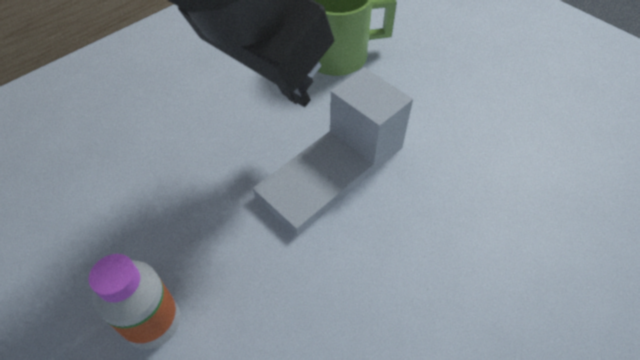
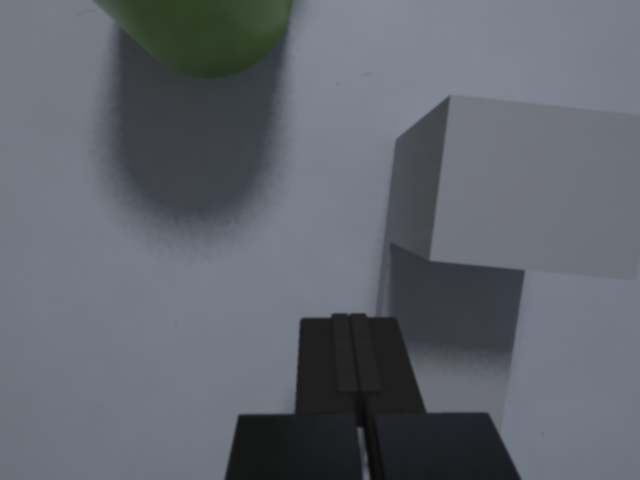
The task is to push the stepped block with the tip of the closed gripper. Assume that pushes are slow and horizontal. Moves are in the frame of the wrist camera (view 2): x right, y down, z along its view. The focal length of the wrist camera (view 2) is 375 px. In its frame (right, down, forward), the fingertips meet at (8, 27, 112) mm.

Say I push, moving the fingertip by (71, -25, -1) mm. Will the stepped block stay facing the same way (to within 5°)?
Yes

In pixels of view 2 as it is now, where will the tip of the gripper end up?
(589, 247)

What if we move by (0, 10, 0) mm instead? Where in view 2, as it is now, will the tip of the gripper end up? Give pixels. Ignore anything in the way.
(348, 362)

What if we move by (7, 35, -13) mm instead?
(379, 475)

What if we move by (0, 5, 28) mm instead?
(342, 324)

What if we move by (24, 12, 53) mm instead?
(393, 328)

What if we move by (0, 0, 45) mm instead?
(339, 304)

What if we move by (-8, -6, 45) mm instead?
(320, 290)
